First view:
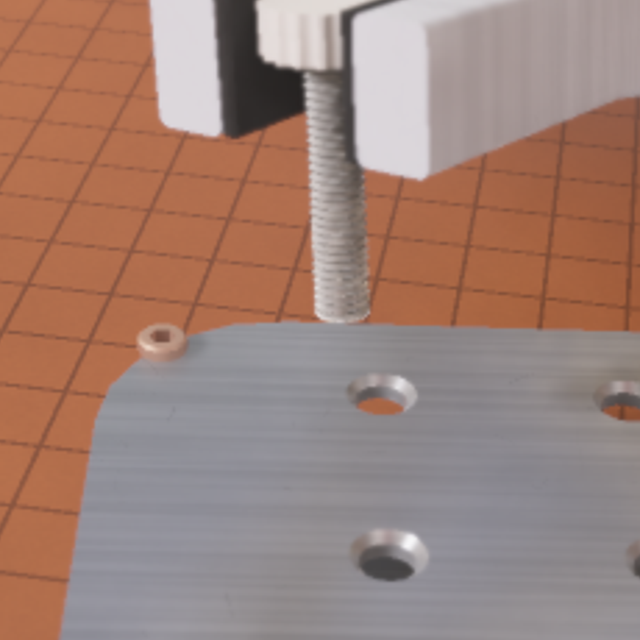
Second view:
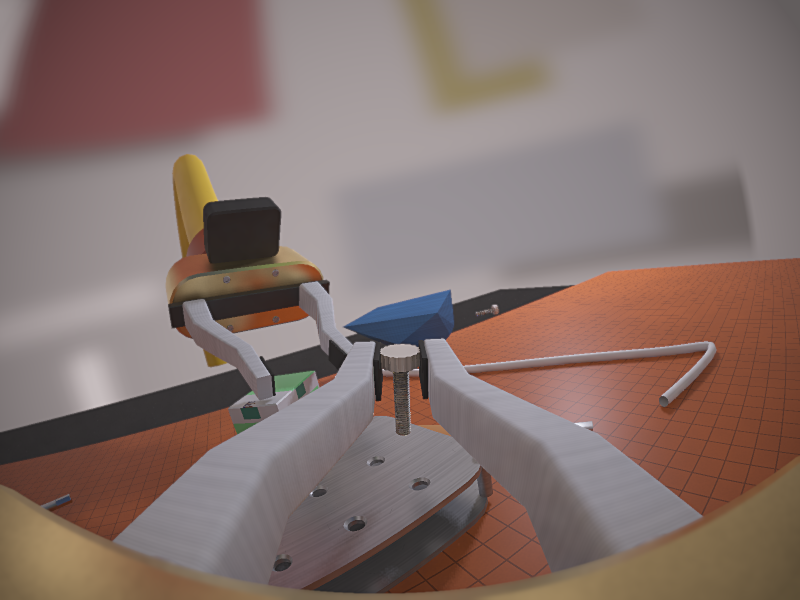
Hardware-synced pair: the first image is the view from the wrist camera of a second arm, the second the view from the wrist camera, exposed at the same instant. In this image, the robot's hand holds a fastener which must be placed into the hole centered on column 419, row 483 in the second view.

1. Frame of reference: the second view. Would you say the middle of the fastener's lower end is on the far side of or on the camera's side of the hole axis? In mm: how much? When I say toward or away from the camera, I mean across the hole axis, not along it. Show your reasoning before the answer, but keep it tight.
The second view: tip at (403, 432), hole at (419, 483)
The first view: tip at (342, 313), hole at (381, 393)
Let g be the gap along the axis, d the offset away from the second view's camera, and s the offset to the right in the second view
s ≈ -1.0 mm
In the second view it looks 17.6 mm out along the axis: 0.81 g + 0.58 d = 17.6
In the first view it looks 7.0 mm out along the axis: 0.82 g - 0.5 d + 0.29 s = 7.0
Solving: g = 14.8 mm, d = 9.7 mm
Answer: far side, 9.7 mm
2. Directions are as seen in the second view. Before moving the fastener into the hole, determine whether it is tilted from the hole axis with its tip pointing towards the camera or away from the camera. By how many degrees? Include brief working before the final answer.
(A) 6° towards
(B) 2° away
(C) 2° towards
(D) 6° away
If it were straight, the fastener would be seen about 63° from end-on
It's seen about 57° from end-on
Its tail end leans 63 - 57 = 6° towards the camera, so its tip points away from the camera
Answer: D
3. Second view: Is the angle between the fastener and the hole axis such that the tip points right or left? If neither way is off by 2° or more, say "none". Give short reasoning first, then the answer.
Tip at (403, 432)
20 mm back along its center line: (400, 375)
If it were straight, that would be at (389, 375)
The difference has a component of 10.8 px right
At about 3.32 px/mm, that's 10.8 / 3.32 = 3.3 mm
Its tail end leans asin(3.3 / 20) = 9° that way, so its tip points left
Answer: left
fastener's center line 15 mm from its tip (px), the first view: (336, 151)
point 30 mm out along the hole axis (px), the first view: (399, 116)
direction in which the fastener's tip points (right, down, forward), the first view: [0.03, 0.90, 0.44]
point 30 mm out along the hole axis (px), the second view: (398, 399)
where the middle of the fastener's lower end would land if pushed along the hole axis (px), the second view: (412, 468)
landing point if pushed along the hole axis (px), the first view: (336, 445)
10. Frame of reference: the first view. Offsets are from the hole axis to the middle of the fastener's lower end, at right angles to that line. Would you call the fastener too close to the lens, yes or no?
Yes
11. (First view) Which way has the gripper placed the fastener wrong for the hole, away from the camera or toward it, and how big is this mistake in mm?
Toward the camera, 8.8 mm.
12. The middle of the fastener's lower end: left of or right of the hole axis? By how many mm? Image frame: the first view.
left, 4.0 mm
